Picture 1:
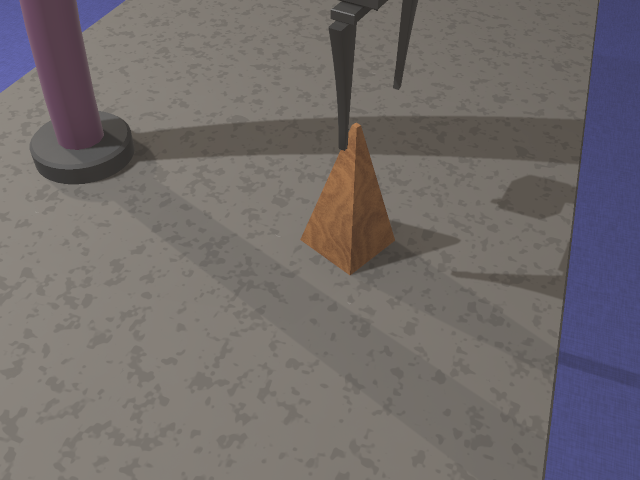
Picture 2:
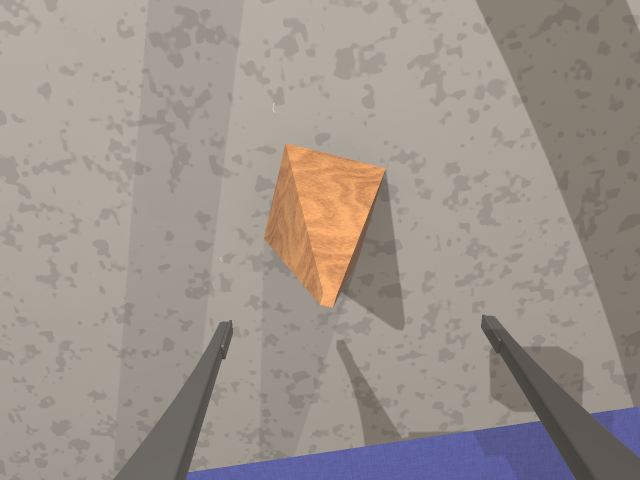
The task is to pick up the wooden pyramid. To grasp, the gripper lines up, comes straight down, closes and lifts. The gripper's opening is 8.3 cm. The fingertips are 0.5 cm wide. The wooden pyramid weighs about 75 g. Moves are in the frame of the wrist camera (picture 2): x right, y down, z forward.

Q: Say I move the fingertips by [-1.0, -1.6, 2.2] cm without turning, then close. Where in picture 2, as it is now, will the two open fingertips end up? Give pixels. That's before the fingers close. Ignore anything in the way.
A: [217, 274] and [436, 269]

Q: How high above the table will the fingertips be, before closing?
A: 9.0 cm

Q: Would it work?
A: Yes.

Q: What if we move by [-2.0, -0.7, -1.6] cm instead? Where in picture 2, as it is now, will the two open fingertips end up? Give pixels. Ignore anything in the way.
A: [155, 311] and [431, 305]

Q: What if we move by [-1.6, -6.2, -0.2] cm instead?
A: [183, 138] and [435, 132]

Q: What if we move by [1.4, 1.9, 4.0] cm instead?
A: [282, 355] and [482, 350]
